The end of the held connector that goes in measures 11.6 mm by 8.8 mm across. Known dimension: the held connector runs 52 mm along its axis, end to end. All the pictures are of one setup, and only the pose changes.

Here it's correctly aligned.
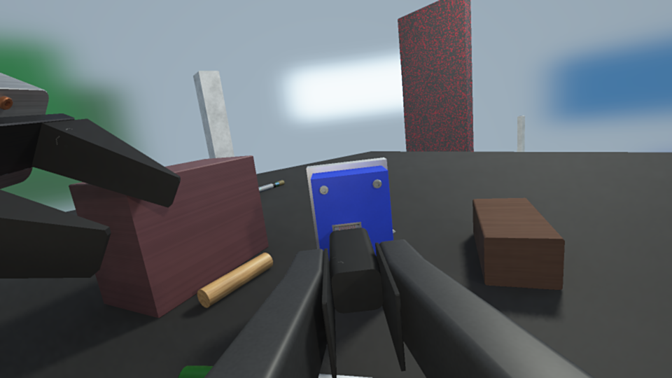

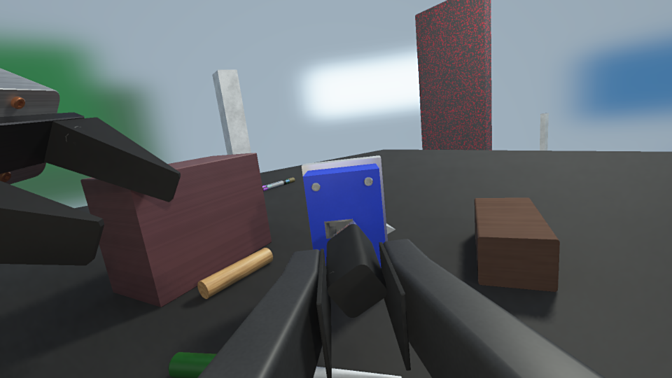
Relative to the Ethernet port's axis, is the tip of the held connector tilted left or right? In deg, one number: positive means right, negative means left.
-3

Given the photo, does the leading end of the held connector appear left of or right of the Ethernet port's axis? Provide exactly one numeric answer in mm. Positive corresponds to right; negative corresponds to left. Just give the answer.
+3.9
